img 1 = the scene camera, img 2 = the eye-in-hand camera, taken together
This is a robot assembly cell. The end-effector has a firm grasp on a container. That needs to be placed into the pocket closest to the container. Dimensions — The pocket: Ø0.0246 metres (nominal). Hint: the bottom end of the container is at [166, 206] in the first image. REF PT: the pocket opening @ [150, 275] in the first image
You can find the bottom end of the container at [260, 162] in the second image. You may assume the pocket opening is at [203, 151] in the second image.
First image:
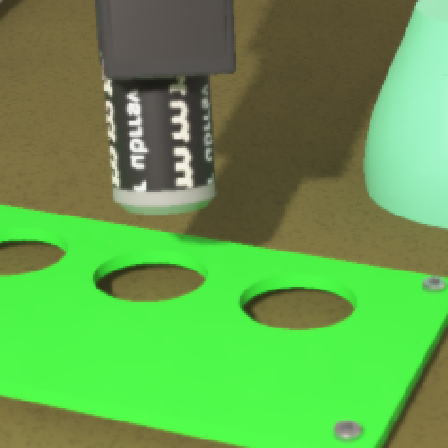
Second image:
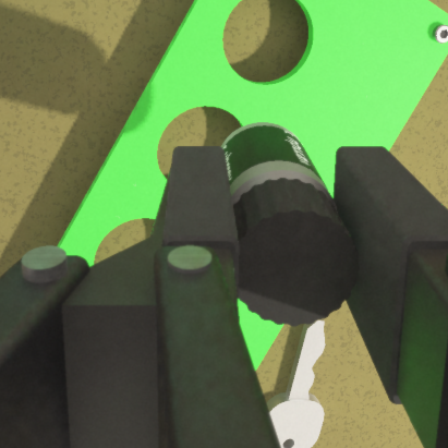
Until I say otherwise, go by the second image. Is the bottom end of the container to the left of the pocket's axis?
No

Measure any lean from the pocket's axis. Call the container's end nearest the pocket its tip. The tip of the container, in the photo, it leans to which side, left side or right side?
right

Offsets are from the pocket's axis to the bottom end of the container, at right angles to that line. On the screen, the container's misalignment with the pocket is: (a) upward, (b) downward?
(a) upward

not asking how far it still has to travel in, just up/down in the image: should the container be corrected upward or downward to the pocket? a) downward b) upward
a
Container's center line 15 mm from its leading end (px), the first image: [160, 130]
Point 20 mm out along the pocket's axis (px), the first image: [144, 187]
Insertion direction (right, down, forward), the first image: [-0.01, 0.84, 0.55]
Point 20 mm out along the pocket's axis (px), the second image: [225, 181]
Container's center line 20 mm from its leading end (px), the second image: [272, 199]
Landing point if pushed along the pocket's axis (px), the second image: [235, 135]
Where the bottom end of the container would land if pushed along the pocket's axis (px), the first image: [171, 292]

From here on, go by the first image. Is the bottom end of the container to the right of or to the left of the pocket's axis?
Right
